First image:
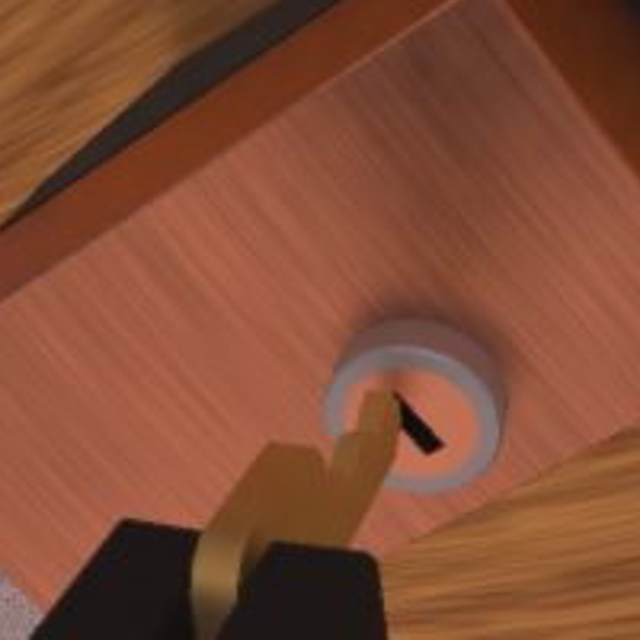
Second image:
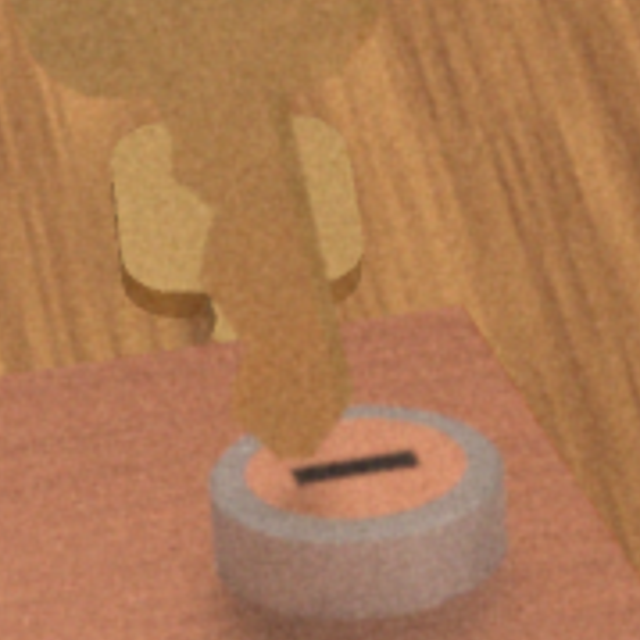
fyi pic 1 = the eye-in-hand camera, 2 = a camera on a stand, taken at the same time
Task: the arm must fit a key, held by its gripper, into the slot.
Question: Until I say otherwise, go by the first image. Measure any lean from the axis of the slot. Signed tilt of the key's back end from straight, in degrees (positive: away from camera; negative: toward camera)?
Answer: -5.7°
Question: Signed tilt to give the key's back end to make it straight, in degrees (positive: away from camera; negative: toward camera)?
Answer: +5.7°
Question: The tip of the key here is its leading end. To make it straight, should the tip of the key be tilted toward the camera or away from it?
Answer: The tip should be tilted 5.7° toward the camera.
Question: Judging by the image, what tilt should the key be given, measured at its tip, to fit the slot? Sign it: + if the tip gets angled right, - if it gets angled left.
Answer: -6.4°
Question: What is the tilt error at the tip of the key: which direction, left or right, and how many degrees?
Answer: Right, 6.4°
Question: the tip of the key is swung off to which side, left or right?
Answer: right
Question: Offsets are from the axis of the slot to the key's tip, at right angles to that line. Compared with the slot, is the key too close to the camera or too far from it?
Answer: Too close
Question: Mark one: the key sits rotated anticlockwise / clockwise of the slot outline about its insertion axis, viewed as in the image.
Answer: clockwise
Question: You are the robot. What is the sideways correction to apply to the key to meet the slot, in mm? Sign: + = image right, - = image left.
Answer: +2.5 mm
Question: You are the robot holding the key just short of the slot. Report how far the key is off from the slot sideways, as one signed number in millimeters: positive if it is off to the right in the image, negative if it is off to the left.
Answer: -2.5 mm
